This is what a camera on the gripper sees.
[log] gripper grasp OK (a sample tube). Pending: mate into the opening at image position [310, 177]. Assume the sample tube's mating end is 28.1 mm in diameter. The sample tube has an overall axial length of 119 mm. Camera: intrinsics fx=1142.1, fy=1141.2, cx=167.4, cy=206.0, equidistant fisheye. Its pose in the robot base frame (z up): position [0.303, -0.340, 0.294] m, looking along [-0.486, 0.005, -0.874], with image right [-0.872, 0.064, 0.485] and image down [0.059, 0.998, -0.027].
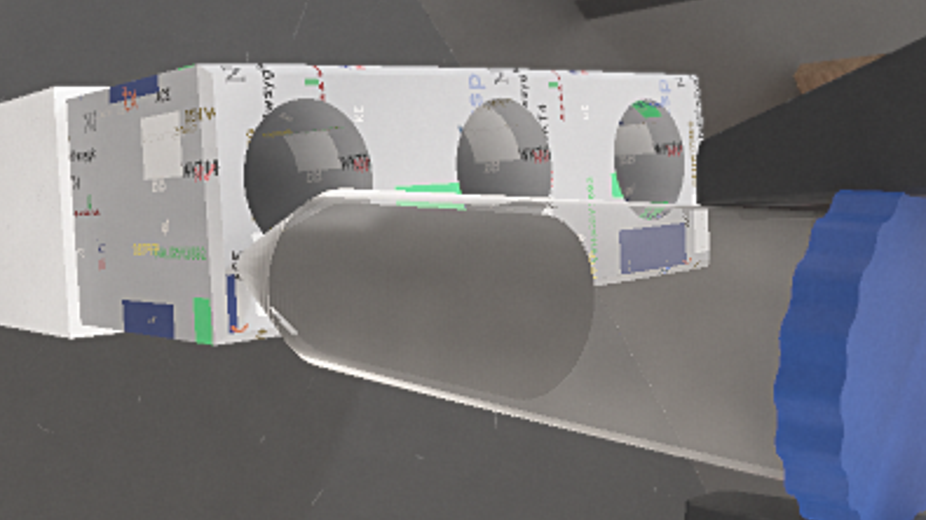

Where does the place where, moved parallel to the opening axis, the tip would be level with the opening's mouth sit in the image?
(248, 265)
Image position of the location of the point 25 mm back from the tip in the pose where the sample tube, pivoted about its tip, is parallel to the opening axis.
(342, 267)
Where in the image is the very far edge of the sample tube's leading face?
(270, 264)
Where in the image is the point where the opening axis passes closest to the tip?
(317, 177)
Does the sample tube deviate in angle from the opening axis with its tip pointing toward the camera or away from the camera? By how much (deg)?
0 degrees
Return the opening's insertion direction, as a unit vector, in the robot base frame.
[0.00, 0.00, -1.00]
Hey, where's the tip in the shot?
(254, 265)
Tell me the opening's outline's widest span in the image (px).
159
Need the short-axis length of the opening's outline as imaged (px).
128
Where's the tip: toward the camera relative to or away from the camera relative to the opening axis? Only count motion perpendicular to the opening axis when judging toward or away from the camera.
toward
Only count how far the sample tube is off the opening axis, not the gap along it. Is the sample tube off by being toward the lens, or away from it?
Toward the lens, 14 mm.
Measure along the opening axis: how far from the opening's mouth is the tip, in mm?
2 mm
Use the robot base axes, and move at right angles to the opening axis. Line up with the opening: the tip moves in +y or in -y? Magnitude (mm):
15 mm -y
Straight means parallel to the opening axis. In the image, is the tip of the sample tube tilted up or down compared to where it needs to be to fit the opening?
up
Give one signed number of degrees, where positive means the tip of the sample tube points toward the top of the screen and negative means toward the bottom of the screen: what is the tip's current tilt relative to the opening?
4
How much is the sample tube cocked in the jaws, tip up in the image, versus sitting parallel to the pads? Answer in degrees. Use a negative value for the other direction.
4
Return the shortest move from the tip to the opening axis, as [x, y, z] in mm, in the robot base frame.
[-14.7, -14.7, 0.0]
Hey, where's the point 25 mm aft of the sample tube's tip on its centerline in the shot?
(342, 278)
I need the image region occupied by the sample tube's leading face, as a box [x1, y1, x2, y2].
[237, 245, 270, 285]
